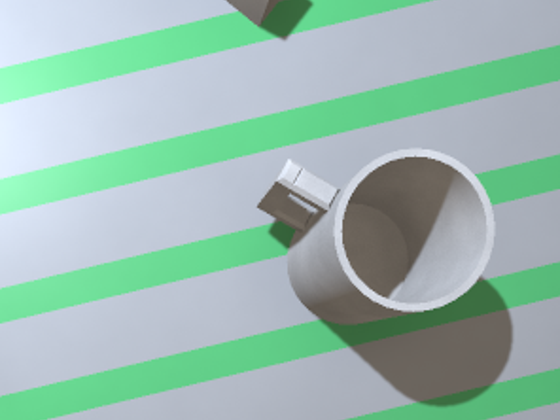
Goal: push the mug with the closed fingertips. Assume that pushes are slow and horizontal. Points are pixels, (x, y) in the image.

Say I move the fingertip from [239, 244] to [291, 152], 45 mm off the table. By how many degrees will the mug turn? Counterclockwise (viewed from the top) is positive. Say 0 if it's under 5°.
-31
